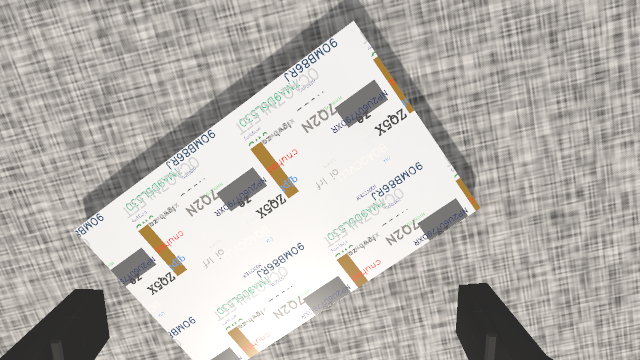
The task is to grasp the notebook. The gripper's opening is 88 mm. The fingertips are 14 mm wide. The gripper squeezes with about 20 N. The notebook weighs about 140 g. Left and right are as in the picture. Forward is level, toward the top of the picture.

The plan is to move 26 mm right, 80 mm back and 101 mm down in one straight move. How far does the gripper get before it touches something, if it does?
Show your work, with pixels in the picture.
Path of the gripper's tip: (282, 310) to (353, 352)
Height above the table: 104 mm to 3 mm
After 120 mm, a finger hits the notebook at (253, 355).
Answer: About 120 mm
